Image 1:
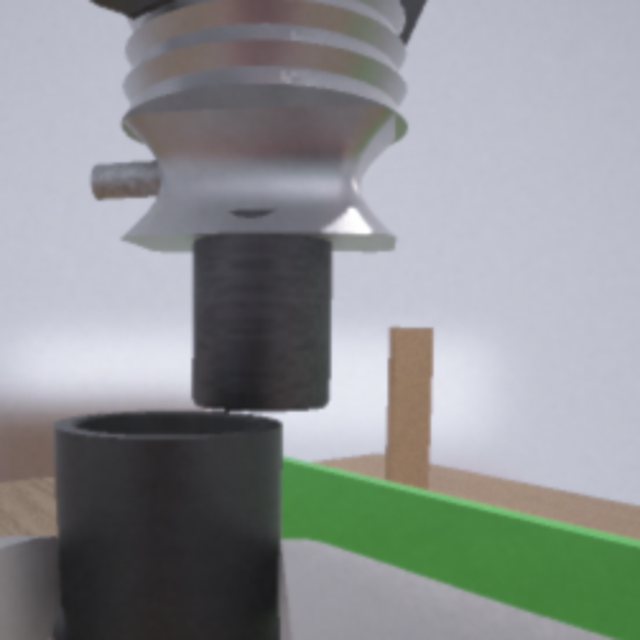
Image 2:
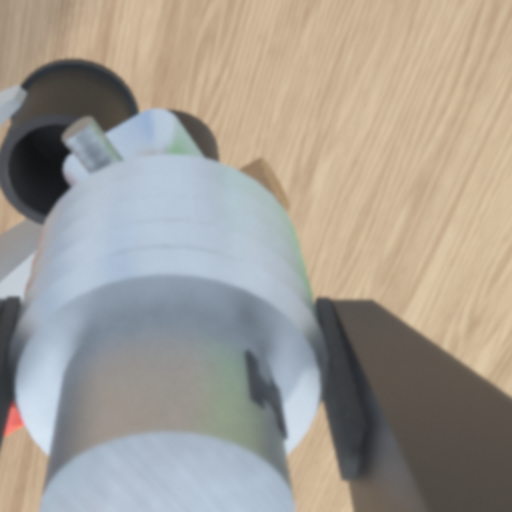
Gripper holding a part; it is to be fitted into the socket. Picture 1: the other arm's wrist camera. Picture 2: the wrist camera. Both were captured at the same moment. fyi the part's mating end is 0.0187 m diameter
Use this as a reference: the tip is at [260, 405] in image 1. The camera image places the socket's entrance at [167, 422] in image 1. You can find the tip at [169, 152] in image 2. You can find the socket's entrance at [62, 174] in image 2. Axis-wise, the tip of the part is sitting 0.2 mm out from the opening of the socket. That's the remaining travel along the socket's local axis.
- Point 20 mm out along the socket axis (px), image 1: [169, 240]
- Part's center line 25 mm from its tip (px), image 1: [263, 220]
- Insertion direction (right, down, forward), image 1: [-0.01, 0.99, 0.12]
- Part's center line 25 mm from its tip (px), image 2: [168, 224]
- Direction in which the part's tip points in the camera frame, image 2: [-0.01, -0.48, 0.87]
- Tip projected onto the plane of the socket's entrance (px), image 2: [169, 152]
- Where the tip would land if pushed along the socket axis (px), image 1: [260, 406]
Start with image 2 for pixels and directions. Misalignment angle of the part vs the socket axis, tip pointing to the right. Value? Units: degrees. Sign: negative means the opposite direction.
0
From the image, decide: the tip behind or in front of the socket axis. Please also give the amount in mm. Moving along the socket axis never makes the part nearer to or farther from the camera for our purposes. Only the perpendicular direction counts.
8 mm in front
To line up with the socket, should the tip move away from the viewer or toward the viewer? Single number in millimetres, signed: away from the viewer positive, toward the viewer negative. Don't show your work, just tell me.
8
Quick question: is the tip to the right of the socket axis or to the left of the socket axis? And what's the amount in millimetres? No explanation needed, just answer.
20 mm right
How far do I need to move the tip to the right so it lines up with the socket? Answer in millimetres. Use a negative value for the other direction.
-20
